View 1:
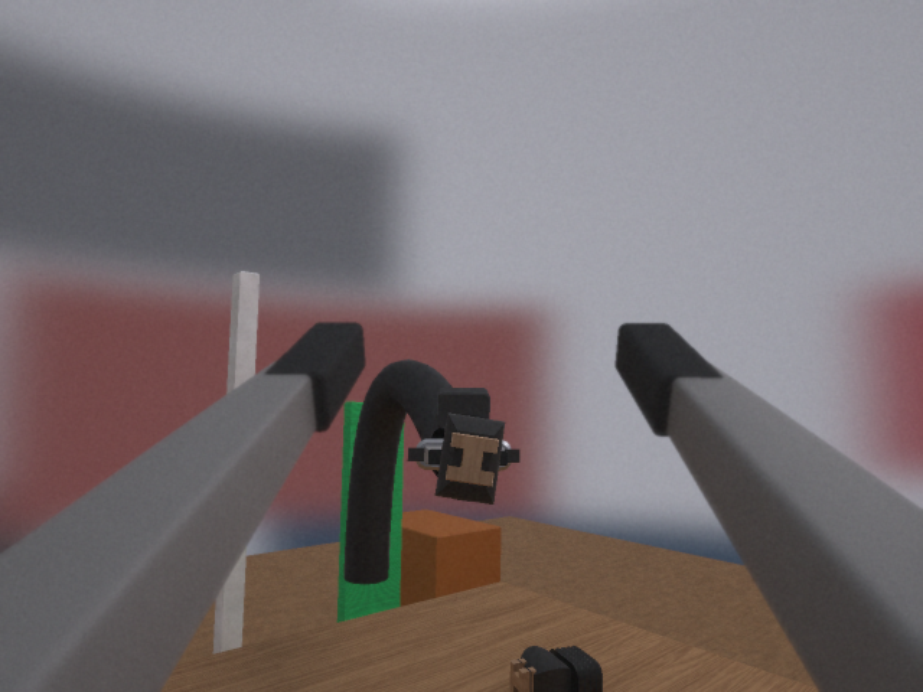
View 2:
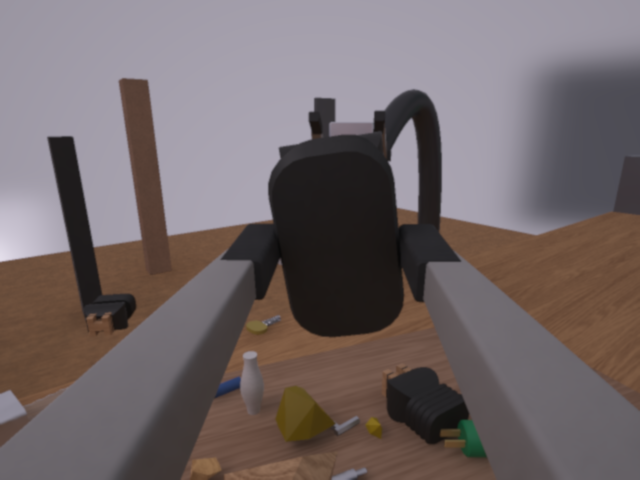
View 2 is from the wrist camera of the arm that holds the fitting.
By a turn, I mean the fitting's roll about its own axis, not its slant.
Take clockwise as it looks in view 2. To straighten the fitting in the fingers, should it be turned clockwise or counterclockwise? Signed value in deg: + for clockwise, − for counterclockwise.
8
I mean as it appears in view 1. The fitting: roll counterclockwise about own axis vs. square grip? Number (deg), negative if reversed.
-8
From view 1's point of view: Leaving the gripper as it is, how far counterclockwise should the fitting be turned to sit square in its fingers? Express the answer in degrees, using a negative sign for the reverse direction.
8
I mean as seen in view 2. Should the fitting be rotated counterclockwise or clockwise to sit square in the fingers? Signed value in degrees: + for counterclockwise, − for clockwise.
-8
